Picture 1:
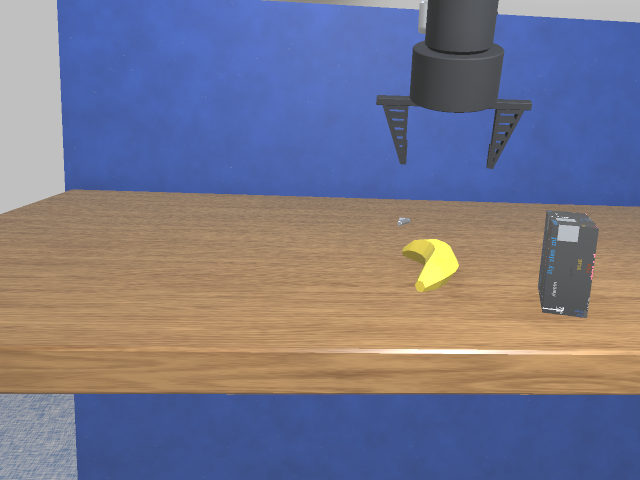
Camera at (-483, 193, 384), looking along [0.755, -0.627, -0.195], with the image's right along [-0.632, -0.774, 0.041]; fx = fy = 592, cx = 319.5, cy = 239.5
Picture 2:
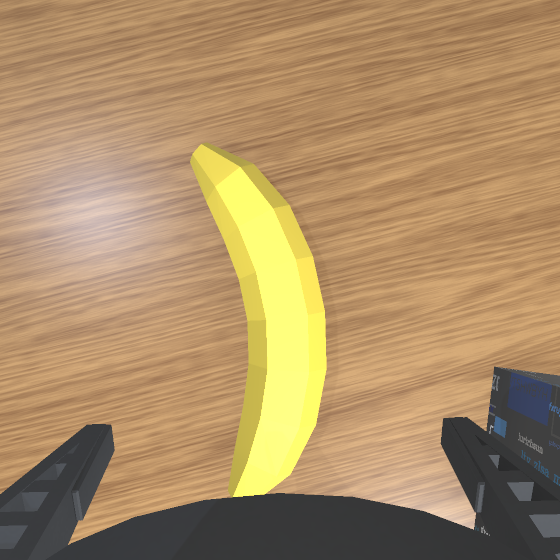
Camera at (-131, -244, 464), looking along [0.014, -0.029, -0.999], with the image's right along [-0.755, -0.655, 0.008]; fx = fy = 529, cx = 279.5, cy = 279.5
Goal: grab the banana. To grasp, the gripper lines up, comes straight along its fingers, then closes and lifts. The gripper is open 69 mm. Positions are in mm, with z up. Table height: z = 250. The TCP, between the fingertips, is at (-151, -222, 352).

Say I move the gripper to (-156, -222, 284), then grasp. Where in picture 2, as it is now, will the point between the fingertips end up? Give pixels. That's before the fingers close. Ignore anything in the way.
(286, 393)

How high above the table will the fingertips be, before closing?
34 mm

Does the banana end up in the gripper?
No

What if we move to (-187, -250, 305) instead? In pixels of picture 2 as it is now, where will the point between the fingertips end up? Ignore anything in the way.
(430, 404)

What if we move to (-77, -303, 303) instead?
(267, 38)

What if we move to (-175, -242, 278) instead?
(366, 381)

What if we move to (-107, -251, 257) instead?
(240, 242)
